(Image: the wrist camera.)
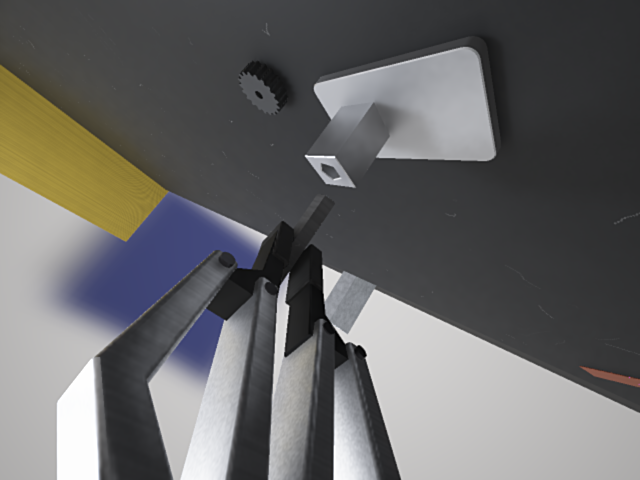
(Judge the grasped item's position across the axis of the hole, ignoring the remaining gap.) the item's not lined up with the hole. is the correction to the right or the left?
to the left

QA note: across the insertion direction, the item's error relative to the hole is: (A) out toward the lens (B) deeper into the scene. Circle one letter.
B

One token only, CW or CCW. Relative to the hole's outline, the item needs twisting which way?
CW

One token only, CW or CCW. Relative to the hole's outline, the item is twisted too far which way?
CCW

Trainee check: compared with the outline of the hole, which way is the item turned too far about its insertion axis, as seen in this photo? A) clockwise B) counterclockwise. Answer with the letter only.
B
